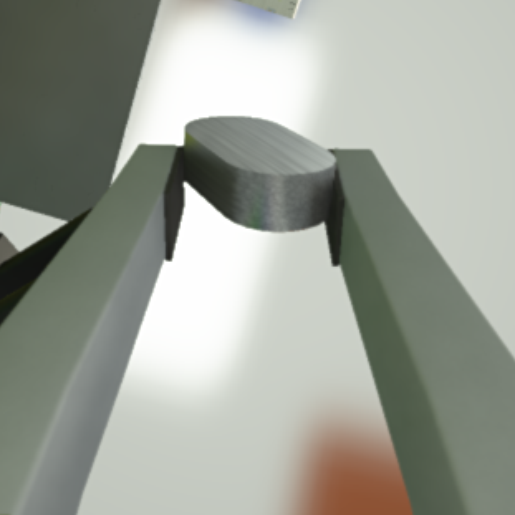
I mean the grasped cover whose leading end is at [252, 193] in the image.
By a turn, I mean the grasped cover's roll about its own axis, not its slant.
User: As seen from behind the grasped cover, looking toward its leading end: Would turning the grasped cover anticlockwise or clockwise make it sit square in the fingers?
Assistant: Clockwise

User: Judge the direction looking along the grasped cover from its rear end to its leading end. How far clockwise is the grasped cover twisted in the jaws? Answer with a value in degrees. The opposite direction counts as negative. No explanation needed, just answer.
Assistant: -28

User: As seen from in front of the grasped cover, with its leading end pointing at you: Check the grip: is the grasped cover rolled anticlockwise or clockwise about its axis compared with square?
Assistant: Clockwise
